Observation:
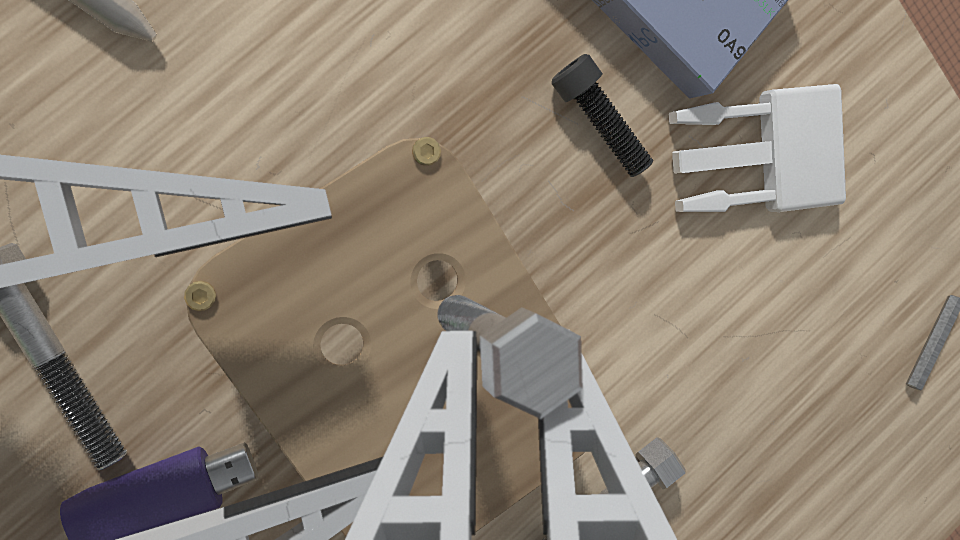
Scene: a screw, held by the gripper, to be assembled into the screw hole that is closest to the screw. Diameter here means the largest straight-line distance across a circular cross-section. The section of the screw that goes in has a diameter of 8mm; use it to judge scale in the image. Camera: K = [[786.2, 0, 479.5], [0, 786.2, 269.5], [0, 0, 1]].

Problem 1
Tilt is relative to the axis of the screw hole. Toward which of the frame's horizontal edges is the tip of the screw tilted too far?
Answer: Toward the bottom edge

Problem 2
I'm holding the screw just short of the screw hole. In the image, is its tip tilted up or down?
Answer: Down

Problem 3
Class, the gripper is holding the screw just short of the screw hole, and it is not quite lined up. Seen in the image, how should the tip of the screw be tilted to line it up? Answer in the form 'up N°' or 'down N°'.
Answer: up 1.6°

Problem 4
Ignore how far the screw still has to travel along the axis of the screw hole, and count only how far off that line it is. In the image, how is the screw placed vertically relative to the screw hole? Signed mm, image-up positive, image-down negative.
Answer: -4.5 mm

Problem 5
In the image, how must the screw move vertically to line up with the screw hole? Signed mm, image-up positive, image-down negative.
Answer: +4.5 mm
